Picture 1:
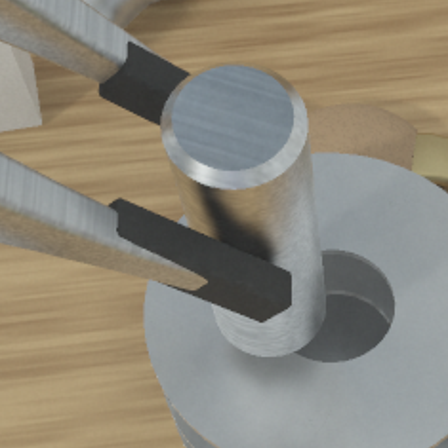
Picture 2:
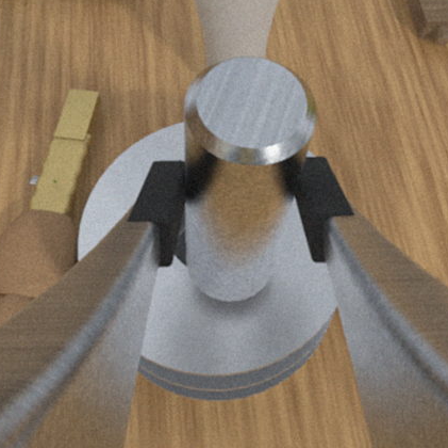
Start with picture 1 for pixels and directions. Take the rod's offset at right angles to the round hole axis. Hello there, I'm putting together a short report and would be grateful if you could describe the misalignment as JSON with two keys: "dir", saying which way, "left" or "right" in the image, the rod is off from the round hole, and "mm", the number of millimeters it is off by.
{"dir": "left", "mm": 12.4}
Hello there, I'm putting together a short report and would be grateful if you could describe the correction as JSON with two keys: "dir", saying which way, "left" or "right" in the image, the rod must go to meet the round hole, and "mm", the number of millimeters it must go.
{"dir": "right", "mm": 12.4}
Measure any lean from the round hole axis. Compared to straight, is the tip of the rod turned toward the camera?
No
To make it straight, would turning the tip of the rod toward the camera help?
Yes
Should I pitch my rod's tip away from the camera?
No.
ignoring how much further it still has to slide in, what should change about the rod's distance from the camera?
make it farther
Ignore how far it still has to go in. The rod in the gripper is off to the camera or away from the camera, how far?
To the camera, 2.6 mm.
